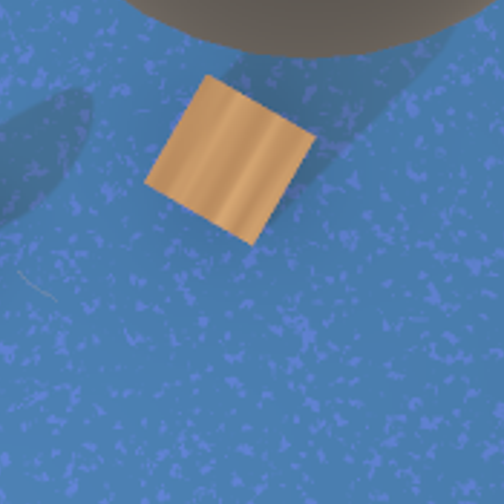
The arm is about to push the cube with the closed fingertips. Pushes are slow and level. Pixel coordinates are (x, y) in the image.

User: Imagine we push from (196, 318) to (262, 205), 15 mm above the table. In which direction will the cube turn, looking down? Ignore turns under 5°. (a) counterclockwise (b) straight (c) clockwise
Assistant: a
